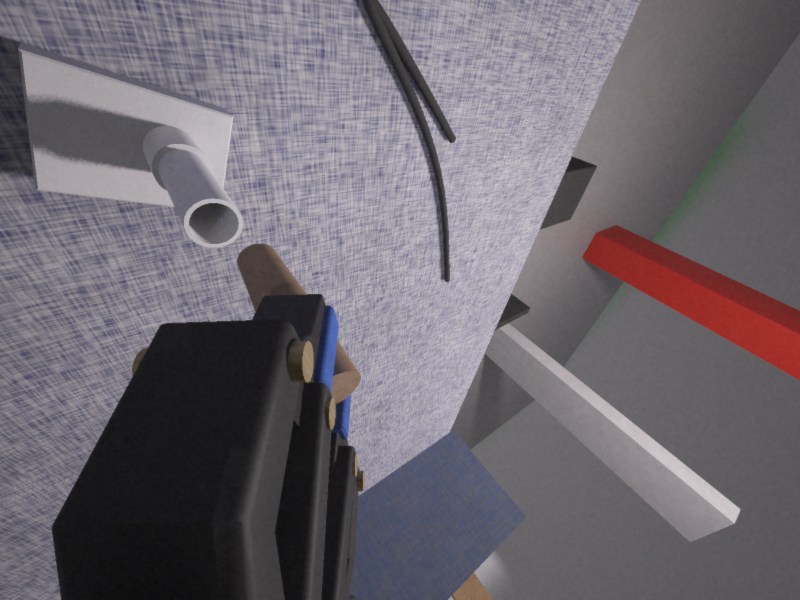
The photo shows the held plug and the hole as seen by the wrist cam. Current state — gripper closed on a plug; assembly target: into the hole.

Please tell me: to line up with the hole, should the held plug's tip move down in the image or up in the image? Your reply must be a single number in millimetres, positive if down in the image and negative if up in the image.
+0.6

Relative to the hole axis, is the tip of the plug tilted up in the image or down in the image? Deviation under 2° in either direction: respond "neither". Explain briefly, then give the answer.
Tip at (257, 258)
10 mm back along its center line: (270, 283)
If it were straight, that would be at (270, 279)
The difference has a component of 4.0 px down in the image
At about 3.2 px/mm, that's 4.0 / 3.2 = 1.2 mm
Its back end leans asin(1.2 / 10) = 7° that way, so its tip points up in the image
Answer: Up

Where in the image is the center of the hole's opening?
(214, 224)

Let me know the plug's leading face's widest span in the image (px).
40 px

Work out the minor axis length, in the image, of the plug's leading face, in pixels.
29 px

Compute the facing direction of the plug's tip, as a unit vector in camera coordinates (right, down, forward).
[-0.55, -0.67, 0.49]

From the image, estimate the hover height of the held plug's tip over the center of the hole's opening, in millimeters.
24.8 mm

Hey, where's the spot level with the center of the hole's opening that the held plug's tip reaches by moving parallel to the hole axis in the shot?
(230, 217)

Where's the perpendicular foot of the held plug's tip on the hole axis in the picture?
(239, 267)
